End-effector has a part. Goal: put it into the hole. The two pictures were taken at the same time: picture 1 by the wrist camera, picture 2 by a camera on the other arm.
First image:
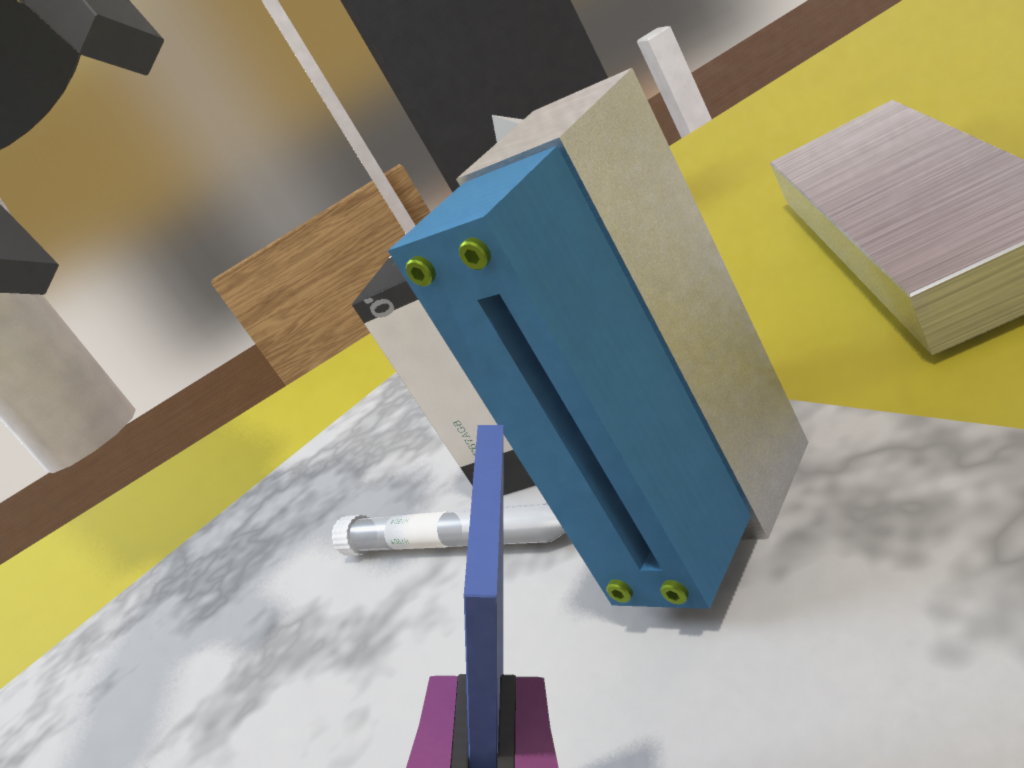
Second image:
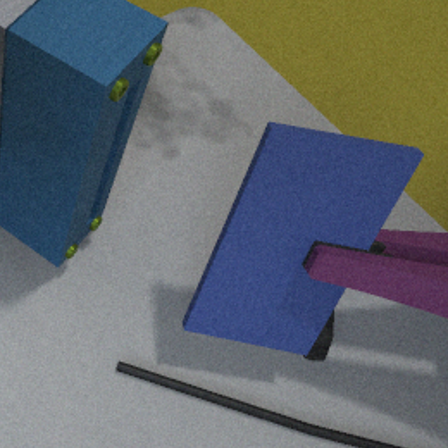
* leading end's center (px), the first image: (492, 591)
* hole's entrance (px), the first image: (575, 443)
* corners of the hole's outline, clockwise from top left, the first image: (477, 299), (499, 293), (662, 570), (640, 570)
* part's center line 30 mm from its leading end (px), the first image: (485, 742)
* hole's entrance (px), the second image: (109, 163)
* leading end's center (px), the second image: (222, 235)
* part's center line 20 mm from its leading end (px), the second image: (296, 249)
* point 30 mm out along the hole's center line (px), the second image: (201, 220)
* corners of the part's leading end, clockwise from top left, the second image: (268, 121), (271, 127), (183, 330), (181, 322)
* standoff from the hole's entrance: 37 mm
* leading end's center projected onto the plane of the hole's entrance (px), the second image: (110, 164)
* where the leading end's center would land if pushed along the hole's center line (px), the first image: (584, 450)

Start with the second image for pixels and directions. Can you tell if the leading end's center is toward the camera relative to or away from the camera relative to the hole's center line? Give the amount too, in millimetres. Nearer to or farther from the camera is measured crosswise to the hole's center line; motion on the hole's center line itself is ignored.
away, 2 mm

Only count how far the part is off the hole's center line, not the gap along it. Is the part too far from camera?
Yes

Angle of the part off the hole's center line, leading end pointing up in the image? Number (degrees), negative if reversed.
-22

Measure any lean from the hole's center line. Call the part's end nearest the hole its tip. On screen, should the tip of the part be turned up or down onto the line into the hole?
up

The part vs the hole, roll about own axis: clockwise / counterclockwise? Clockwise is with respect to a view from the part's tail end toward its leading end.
clockwise

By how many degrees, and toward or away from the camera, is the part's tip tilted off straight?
21 degrees, toward the camera.
